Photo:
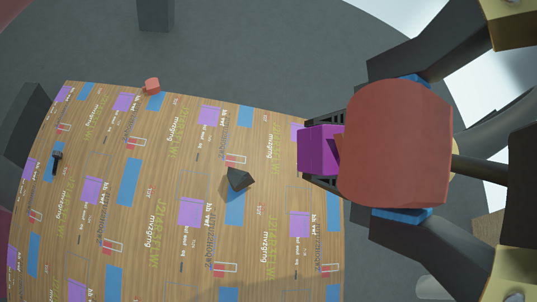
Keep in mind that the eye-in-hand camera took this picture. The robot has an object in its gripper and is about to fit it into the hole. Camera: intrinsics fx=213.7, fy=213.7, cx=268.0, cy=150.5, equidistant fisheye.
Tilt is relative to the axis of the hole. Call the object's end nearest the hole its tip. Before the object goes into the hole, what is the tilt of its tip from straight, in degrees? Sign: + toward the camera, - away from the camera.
-4.2°

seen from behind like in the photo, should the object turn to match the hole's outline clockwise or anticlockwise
anticlockwise

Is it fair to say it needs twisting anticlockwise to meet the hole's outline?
Yes

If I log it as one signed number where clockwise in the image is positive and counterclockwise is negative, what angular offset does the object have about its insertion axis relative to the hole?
10.7°

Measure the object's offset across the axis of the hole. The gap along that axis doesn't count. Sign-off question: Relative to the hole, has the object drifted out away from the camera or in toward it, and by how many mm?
In toward the camera, 9.7 mm

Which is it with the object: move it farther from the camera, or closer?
Move it farther from the camera, 9.7 mm.

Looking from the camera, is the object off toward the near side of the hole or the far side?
Near side
